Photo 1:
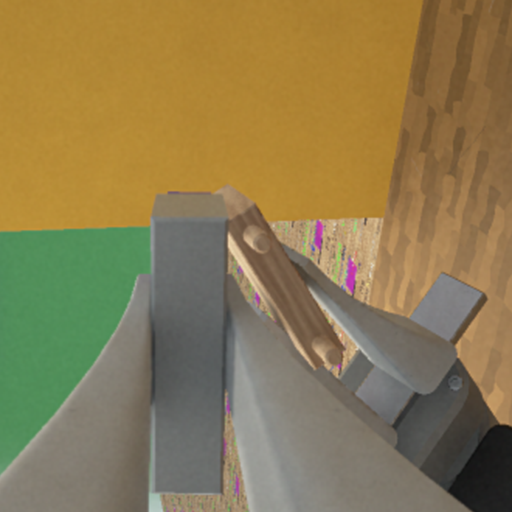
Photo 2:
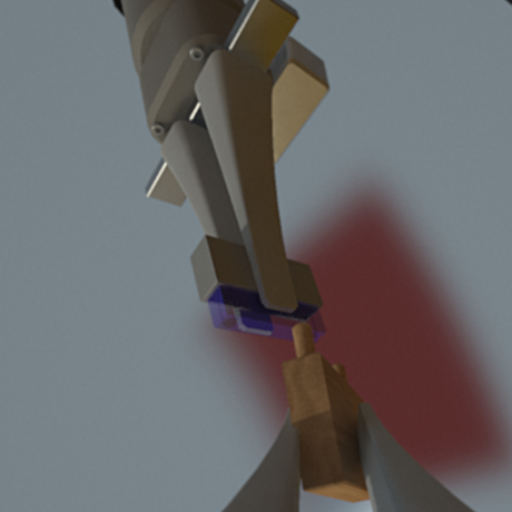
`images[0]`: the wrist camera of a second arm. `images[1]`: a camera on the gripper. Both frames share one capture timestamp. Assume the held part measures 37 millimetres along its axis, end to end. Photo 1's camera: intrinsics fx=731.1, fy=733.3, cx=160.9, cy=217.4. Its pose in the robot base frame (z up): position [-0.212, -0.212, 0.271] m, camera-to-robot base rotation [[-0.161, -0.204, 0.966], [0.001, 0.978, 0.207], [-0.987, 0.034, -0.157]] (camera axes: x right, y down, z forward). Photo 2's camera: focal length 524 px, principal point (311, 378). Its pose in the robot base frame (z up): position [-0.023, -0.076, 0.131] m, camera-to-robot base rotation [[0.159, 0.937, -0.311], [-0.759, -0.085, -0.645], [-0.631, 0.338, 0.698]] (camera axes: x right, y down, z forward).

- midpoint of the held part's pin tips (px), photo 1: (300, 302)
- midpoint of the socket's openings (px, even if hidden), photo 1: (188, 297)
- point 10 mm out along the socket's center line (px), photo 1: (188, 281)
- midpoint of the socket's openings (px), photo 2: (274, 330)
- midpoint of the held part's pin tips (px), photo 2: (320, 347)
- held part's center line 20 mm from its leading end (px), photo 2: (335, 423)
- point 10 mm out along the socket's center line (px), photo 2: (282, 357)
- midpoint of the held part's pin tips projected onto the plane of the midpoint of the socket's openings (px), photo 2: (296, 276)
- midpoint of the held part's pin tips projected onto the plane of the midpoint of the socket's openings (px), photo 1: (319, 344)

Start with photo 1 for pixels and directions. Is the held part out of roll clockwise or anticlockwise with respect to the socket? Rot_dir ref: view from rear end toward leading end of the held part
clockwise

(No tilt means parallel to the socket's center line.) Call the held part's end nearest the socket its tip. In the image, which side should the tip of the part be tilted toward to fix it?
Left

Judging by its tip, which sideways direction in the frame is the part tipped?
Right

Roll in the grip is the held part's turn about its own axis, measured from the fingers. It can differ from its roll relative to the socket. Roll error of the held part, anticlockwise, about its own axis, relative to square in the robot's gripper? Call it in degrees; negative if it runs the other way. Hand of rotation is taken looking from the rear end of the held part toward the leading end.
+18

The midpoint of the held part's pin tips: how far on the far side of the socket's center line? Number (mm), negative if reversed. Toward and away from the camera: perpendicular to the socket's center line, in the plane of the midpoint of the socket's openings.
+14.5

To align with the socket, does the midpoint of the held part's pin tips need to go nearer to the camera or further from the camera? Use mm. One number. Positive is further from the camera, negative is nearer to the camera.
-14.5

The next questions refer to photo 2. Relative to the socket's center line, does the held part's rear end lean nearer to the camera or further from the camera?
further

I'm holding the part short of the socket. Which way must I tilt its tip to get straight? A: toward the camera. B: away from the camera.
B
